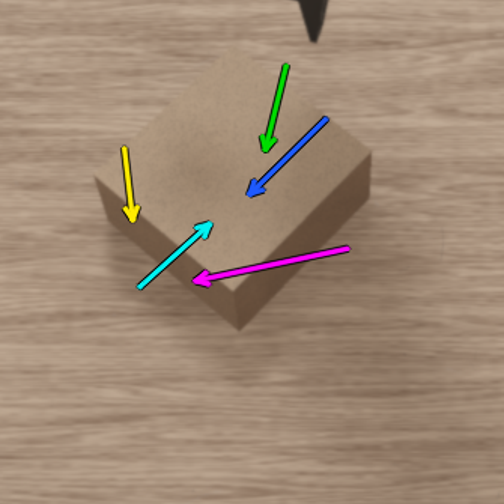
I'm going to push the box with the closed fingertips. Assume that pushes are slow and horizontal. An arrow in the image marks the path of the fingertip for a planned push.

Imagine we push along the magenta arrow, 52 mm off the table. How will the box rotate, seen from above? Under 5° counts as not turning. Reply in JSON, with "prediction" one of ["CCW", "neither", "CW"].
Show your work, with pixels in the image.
The push goes from (347, 248) to (195, 280).
In the image, it goes mostly left.
The center of mass is at (236, 186). Projected to the push's height, it's at (234, 172).
The push's line passes below the center of mass.
Pushing left, below the center of mass, turns it clockwise.
Answer: {"prediction": "CW"}
